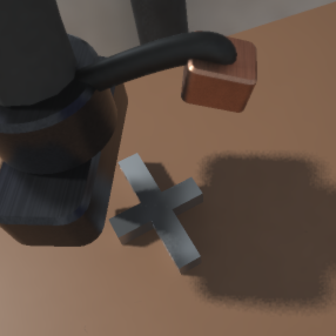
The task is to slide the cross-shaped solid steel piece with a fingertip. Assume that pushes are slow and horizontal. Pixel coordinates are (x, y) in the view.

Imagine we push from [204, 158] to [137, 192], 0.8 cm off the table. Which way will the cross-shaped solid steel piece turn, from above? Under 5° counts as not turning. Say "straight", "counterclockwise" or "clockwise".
counterclockwise
